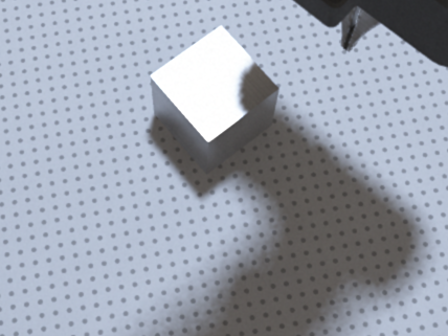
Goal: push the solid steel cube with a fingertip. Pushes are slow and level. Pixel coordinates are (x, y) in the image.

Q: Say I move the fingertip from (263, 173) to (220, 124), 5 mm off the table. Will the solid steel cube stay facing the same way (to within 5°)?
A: Yes
